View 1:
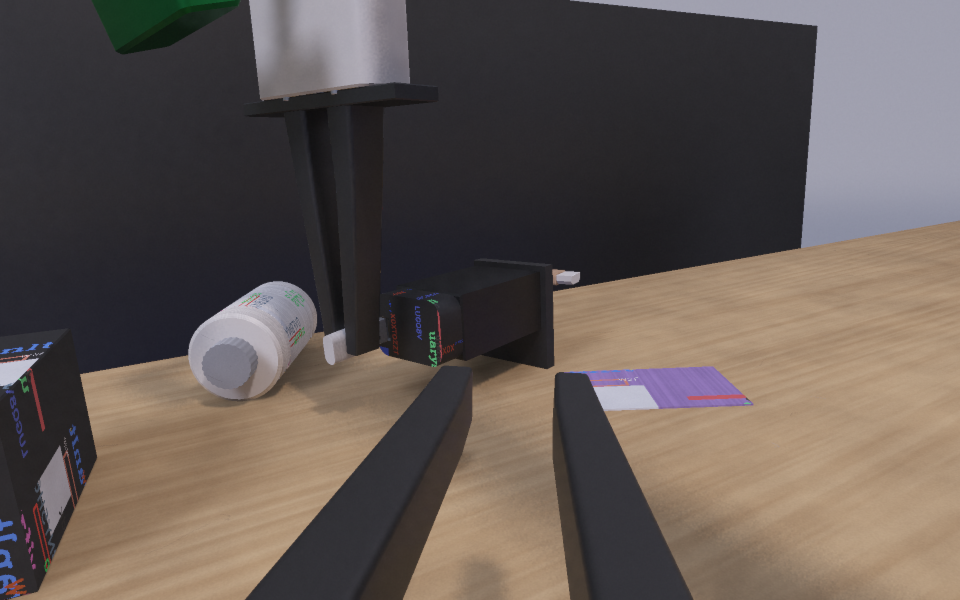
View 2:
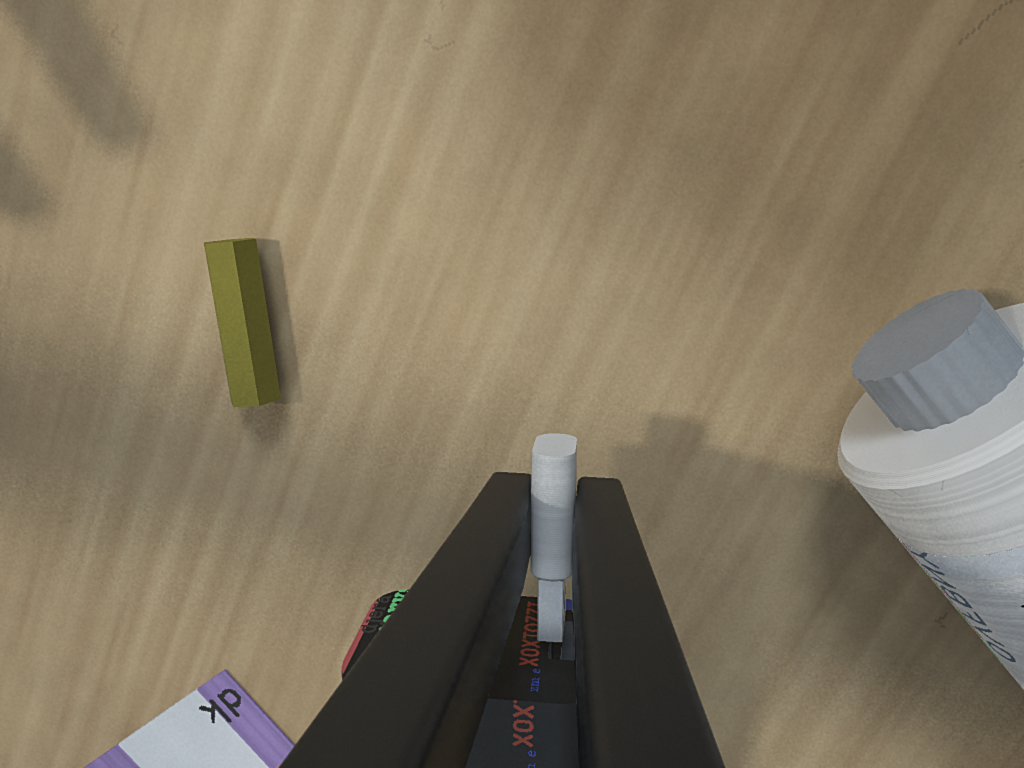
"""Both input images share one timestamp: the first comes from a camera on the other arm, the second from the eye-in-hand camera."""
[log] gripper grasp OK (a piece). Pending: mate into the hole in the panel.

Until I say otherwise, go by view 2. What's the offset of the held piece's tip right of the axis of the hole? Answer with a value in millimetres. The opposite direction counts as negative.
-2.1

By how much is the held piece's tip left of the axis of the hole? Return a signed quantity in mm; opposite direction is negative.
2.1

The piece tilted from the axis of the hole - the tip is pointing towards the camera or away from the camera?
towards

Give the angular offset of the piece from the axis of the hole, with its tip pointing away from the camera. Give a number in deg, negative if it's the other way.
-3

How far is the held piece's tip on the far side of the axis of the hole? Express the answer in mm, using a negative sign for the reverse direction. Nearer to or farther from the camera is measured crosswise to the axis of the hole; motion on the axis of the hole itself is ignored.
-1.1

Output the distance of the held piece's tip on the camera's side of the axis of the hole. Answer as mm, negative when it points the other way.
1.1

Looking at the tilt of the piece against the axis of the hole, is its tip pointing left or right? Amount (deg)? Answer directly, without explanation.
1° right
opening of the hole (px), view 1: (386, 328)
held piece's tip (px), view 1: (383, 329)
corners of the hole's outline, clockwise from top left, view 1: (382, 316), (388, 317), (390, 341), (384, 339)
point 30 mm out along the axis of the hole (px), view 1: (339, 344)
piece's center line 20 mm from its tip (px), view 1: (353, 341)
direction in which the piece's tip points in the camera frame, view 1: [0.62, -0.25, 0.74]
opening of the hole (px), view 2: (562, 639)
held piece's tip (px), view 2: (551, 625)
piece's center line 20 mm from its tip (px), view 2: (553, 522)
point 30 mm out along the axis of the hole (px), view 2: (568, 488)
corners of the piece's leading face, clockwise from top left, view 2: (542, 608), (565, 610), (562, 643), (536, 641)
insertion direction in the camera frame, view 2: [-0.01, 0.97, 0.26]
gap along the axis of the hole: 3.5 mm
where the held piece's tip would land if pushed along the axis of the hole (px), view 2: (551, 642)
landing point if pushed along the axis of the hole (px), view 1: (389, 327)
